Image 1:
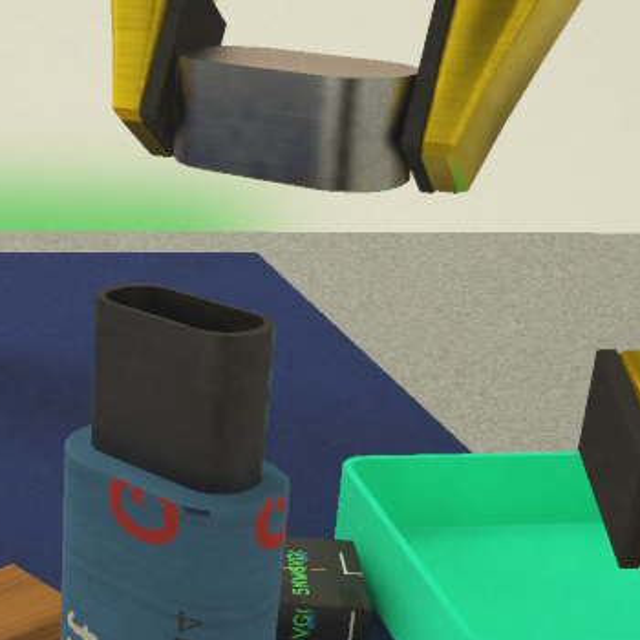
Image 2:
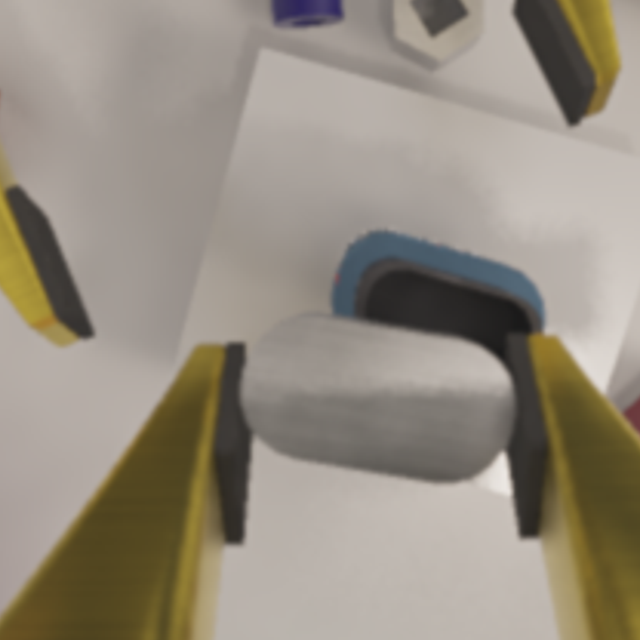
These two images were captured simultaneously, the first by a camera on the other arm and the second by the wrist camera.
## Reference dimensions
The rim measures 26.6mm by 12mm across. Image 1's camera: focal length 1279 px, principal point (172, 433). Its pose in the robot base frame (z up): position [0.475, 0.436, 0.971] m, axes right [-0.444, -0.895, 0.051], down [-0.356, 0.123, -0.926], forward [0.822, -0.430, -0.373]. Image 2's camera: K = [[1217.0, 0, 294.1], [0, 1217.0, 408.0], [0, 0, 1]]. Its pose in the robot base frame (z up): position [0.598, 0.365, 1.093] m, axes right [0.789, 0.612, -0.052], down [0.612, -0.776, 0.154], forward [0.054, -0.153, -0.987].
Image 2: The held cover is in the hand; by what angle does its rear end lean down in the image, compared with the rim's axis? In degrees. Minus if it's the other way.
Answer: -2.3

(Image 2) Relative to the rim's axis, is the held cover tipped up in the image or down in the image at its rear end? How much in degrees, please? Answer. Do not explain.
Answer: up, 2.3°

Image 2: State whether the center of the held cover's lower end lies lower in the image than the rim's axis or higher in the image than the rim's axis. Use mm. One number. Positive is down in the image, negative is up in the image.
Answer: 7

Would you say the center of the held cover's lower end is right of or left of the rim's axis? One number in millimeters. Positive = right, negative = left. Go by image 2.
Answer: -10

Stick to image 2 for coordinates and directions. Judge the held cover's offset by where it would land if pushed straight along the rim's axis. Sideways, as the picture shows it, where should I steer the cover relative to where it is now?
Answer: Further right

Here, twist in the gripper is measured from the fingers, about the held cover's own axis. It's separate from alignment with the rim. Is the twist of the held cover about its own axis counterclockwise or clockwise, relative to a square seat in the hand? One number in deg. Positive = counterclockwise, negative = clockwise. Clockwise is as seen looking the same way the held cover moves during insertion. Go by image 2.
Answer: -11.3

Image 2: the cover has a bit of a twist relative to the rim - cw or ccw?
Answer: ccw

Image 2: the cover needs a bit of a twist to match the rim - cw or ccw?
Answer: cw
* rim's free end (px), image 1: (183, 308)
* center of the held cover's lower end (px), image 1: (288, 168)
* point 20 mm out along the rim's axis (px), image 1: (191, 152)
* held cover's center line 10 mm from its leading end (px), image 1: (293, 87)
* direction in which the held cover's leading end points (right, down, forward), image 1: [-0.03, 0.91, 0.40]
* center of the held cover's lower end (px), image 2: (375, 389)
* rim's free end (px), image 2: (448, 320)
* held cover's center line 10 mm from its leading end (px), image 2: (377, 398)
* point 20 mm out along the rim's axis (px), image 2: (460, 334)
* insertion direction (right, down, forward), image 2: [0.05, -0.15, 0.99]
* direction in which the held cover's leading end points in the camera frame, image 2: [0.04, -0.11, 0.99]
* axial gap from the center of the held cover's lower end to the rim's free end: 18 mm
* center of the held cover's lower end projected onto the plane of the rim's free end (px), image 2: (373, 371)
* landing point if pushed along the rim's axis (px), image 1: (276, 308)
